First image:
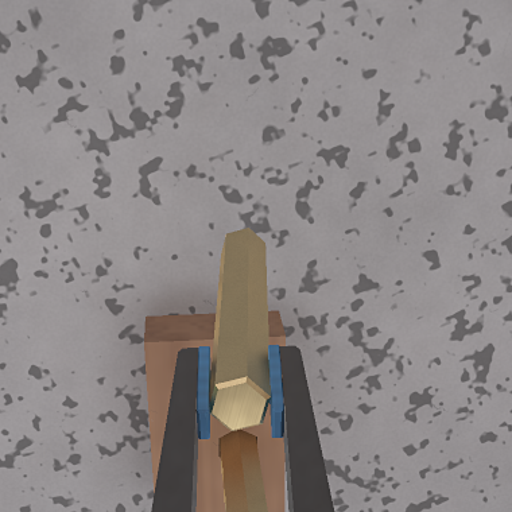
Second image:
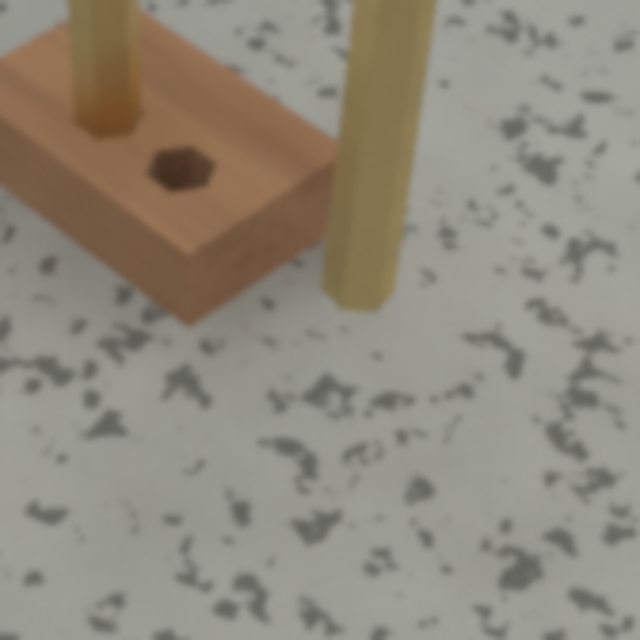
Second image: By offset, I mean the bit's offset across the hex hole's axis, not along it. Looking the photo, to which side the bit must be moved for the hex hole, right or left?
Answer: Left
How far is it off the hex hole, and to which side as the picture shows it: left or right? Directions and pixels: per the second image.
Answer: 24 mm to the right
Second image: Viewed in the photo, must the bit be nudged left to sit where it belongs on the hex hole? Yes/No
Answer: Yes
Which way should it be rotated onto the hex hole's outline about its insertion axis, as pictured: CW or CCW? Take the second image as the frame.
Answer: CCW
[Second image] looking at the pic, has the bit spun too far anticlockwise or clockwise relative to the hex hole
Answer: clockwise
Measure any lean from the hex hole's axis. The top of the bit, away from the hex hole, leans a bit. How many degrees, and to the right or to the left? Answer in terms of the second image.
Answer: 2.4° to the right
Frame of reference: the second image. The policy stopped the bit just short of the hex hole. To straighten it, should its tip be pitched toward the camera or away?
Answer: Its tip should be pitched away from the camera.
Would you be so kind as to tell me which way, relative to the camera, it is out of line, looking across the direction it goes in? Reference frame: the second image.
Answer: Toward the camera
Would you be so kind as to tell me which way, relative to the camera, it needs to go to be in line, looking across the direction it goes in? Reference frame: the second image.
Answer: Away from the camera
